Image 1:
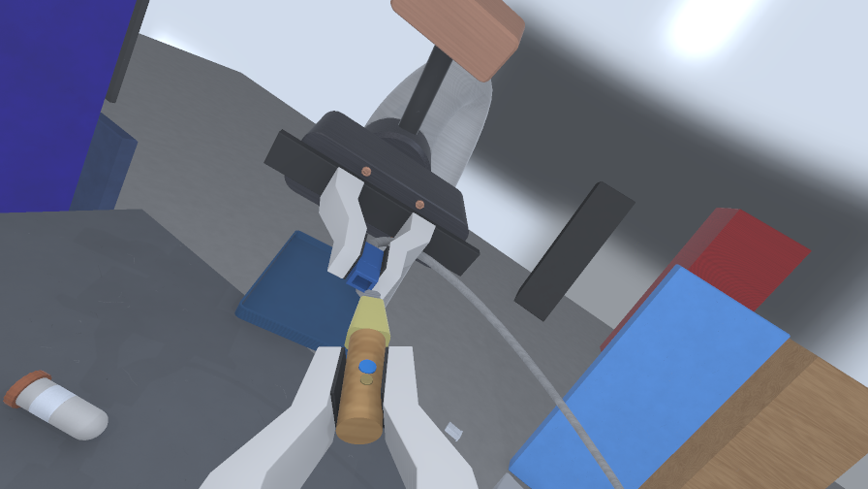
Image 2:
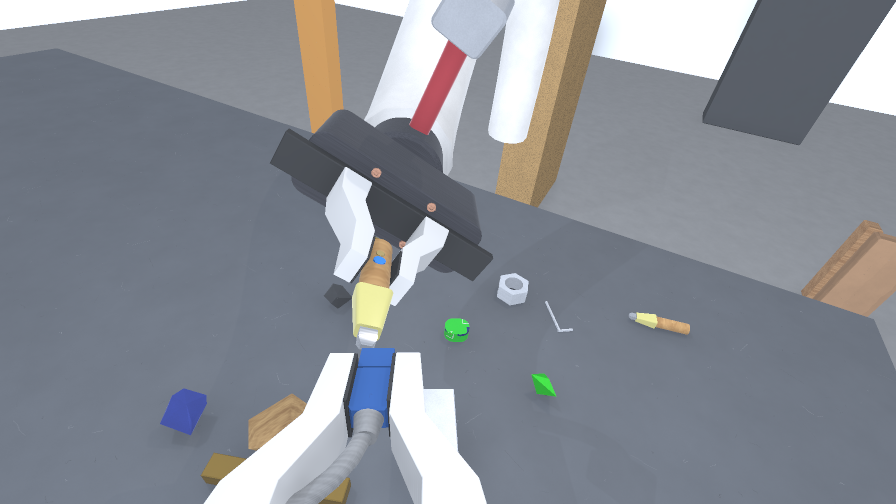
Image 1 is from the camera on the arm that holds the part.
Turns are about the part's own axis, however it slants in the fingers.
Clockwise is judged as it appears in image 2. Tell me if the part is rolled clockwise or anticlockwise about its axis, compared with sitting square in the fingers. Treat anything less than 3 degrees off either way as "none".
Anticlockwise

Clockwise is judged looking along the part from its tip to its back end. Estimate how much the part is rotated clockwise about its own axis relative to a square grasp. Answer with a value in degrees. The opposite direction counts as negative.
-15.1

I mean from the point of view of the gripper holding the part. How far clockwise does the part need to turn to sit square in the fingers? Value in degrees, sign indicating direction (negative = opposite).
-15.1

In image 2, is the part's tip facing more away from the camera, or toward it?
Toward

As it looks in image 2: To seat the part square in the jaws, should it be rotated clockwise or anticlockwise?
Clockwise
